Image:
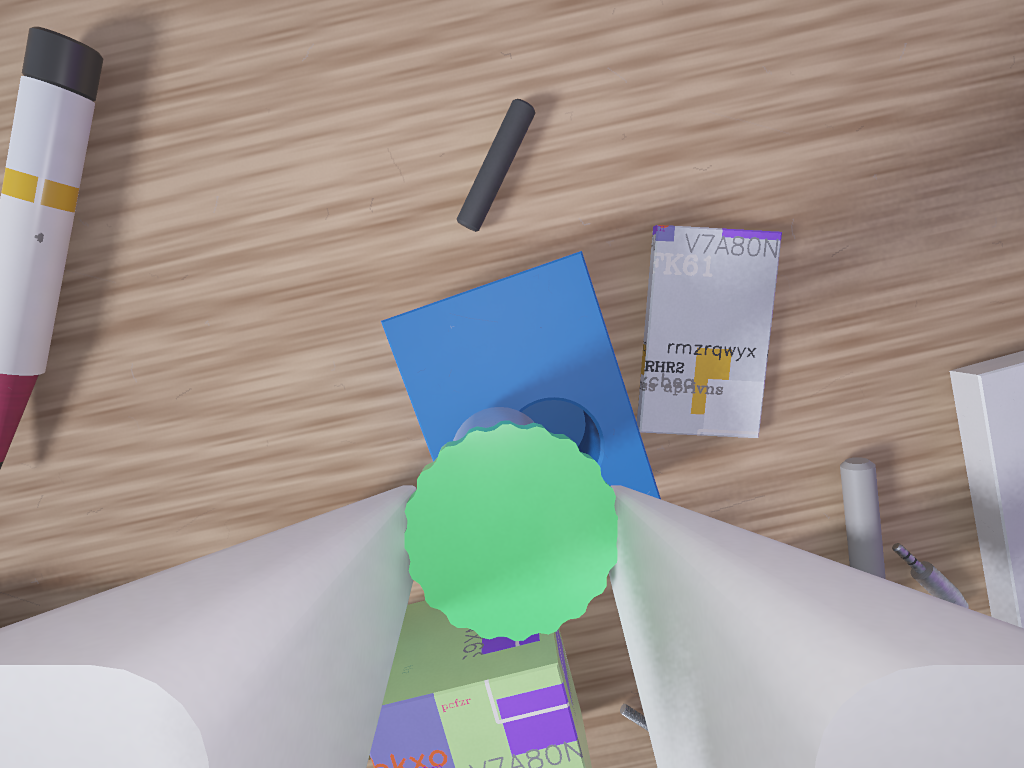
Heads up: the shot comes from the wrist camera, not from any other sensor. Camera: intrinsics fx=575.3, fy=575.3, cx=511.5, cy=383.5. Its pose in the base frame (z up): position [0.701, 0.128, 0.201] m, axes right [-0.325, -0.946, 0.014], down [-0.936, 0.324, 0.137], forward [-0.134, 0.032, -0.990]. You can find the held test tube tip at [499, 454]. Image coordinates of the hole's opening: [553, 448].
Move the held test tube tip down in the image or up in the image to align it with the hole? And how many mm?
Up, 0.5 mm
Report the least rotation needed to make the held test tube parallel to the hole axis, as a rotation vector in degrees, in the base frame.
[-4, -5, 0]
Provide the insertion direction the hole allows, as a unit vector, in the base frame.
[0.00, 0.00, -1.00]
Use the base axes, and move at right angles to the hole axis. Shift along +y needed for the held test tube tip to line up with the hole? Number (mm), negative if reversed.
-15.3
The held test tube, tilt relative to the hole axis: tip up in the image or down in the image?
Down
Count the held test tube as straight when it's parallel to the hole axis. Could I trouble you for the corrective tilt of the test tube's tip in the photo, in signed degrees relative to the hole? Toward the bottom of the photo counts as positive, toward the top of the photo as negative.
-5°
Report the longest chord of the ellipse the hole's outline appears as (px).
96 px
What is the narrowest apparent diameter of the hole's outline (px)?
93 px
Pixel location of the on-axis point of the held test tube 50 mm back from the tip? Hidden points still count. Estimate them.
[506, 494]
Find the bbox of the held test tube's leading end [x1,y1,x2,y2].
[456, 411, 541, 496]
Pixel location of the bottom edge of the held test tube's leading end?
[499, 496]
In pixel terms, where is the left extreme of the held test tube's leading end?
[456, 454]
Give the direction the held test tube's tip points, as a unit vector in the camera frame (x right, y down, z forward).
[-0.05, -0.04, 1.00]
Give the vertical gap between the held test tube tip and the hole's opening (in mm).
4.9 mm
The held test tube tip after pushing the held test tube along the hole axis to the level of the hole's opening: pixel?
[499, 449]
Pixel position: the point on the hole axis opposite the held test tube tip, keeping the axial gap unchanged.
[554, 452]
